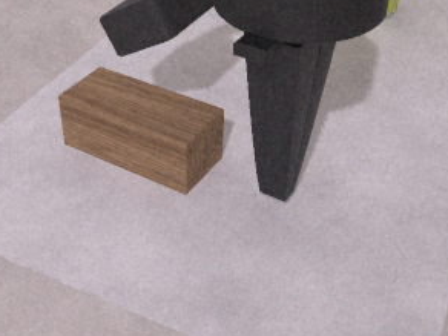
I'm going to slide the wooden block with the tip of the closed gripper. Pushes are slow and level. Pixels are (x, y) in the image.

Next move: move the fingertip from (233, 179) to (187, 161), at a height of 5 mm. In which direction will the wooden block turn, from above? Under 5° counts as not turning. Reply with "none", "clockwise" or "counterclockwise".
none
